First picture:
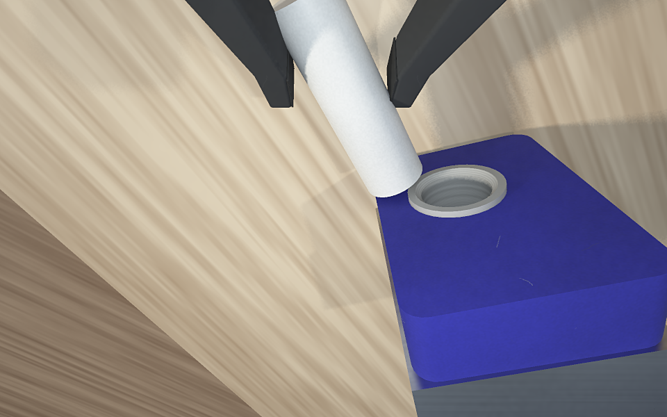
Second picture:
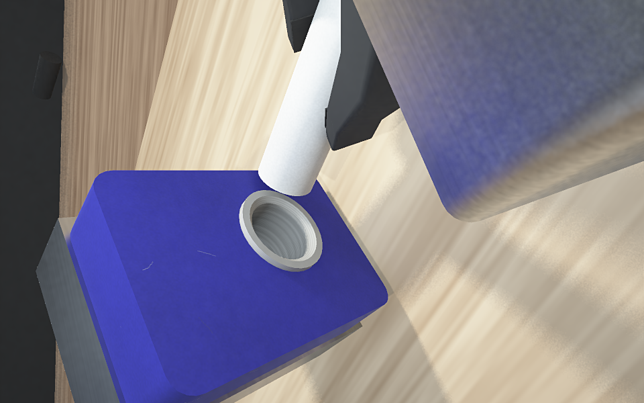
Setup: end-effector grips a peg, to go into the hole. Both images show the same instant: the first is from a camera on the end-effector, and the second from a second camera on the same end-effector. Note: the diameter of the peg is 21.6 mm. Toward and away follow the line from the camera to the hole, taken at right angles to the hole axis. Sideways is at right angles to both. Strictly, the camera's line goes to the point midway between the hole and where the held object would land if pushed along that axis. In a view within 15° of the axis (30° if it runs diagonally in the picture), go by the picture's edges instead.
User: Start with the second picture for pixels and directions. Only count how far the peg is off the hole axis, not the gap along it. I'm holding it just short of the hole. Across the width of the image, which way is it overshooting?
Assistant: To the left.
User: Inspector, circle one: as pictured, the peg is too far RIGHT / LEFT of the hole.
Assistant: Left
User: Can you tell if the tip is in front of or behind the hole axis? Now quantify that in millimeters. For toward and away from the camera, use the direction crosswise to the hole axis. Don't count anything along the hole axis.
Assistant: behind, 18.8 mm
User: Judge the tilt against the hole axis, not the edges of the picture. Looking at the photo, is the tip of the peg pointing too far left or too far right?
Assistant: It's pointing too far right.
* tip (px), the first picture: (394, 177)
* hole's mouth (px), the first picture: (455, 186)
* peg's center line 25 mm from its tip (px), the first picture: (365, 121)
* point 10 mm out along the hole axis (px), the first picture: (452, 160)
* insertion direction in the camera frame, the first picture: [0.24, 0.85, 0.48]
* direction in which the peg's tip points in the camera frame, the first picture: [0.47, 0.71, 0.53]
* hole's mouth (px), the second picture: (284, 227)
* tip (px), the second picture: (285, 178)
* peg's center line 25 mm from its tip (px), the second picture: (309, 120)
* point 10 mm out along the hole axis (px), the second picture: (300, 210)
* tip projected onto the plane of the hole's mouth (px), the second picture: (281, 183)
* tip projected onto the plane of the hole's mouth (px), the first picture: (395, 184)
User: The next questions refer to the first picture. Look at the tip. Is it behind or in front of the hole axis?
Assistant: behind
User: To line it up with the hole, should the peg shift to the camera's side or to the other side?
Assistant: the camera's side
